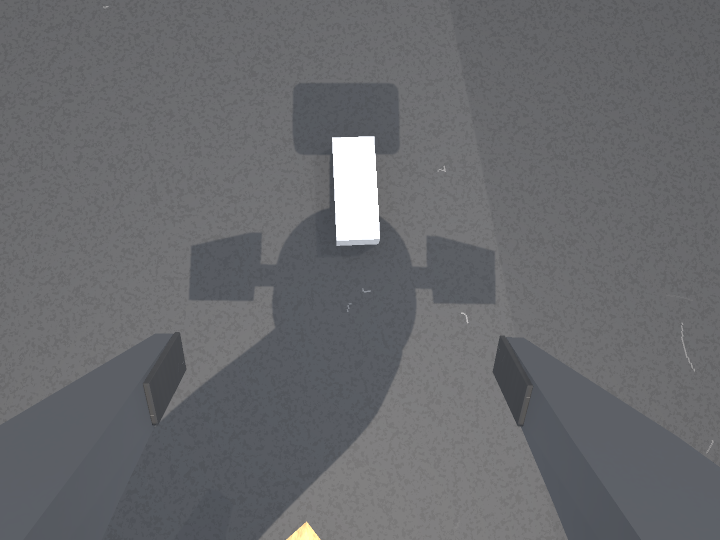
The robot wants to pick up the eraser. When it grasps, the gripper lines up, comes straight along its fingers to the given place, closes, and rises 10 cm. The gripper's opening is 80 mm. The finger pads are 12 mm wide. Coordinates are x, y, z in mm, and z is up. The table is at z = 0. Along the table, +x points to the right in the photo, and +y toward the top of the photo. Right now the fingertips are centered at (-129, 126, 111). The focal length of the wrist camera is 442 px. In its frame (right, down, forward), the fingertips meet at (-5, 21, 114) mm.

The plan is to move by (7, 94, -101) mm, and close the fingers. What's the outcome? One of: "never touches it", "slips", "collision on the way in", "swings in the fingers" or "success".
success

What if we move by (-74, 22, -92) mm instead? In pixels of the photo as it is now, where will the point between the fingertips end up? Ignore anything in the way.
(181, 298)

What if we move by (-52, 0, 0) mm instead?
(134, 353)
